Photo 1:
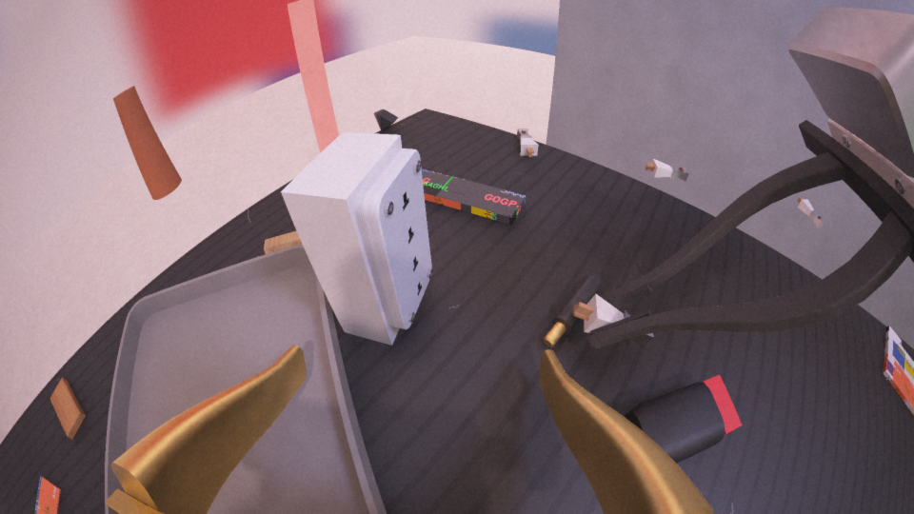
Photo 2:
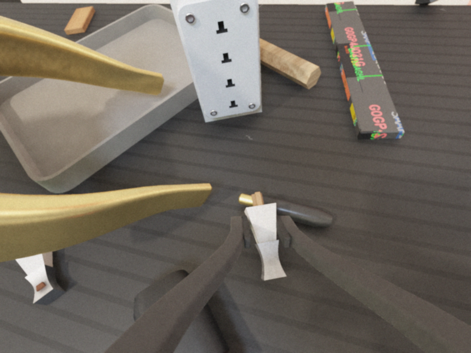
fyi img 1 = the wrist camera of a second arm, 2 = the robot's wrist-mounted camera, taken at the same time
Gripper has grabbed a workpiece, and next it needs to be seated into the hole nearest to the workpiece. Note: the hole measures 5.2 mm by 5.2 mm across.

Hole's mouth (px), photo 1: (419, 287)
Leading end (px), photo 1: (576, 307)
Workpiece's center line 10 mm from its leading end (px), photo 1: (597, 315)
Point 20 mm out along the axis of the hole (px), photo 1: (466, 297)
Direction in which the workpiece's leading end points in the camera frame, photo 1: [-0.93, -0.36, -0.02]
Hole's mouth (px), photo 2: (233, 104)
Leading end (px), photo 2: (256, 193)
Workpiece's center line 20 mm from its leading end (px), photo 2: (265, 238)
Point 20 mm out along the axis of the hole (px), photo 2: (238, 128)
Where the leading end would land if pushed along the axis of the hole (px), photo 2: (236, 99)
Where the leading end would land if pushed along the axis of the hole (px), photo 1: (420, 278)
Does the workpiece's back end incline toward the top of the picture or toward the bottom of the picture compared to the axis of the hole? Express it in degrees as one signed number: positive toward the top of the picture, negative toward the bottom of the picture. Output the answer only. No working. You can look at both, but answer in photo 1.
-10
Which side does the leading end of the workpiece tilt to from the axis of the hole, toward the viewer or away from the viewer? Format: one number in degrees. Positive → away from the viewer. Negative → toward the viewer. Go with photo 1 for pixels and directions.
-13
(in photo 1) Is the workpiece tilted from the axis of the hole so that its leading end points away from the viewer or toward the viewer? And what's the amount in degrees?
13° toward
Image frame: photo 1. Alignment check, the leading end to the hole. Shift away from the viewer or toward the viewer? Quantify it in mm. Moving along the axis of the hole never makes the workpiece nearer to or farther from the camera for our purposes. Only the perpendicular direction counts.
1 mm away
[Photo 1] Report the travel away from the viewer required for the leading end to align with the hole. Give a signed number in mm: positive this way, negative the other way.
1
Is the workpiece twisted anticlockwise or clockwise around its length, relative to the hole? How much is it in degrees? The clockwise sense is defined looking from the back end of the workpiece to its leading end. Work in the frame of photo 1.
Can't tell exactly from this view: probably between 35° clockwise and 0°. I'd look again from closer, or from another side.
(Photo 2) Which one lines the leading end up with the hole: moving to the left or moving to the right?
Left
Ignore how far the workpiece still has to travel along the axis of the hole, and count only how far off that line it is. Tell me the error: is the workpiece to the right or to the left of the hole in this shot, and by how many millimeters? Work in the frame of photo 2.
To the right, 3 millimeters
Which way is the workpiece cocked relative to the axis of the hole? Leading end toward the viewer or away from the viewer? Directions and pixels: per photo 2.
Toward
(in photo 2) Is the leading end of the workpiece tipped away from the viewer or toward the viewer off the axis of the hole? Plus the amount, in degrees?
17° toward
